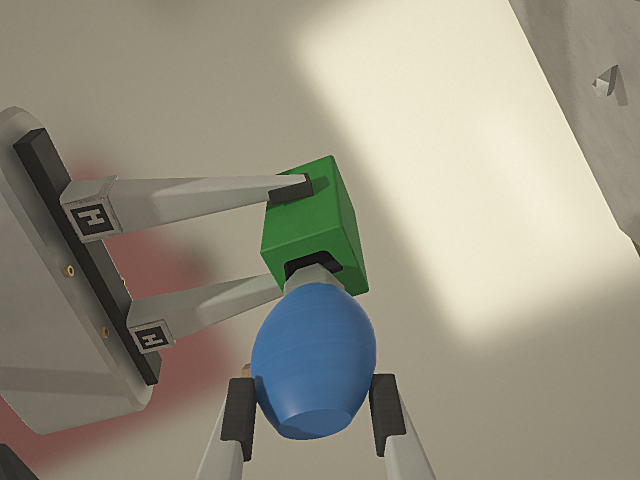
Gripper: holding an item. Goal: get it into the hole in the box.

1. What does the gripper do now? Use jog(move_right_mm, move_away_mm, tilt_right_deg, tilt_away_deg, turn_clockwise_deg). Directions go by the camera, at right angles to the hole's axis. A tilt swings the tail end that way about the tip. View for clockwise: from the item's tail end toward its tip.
jog(0.0, 0.0, 0, 0, 0)
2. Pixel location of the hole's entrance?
(310, 267)
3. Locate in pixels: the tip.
(310, 272)
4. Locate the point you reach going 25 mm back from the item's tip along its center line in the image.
(311, 318)
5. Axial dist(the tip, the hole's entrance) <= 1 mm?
No
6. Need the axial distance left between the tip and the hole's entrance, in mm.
3.0
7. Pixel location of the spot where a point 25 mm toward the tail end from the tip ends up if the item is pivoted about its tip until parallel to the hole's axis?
(311, 318)
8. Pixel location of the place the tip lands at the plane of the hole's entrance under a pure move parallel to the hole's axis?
(310, 267)
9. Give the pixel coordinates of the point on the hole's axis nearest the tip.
(310, 272)
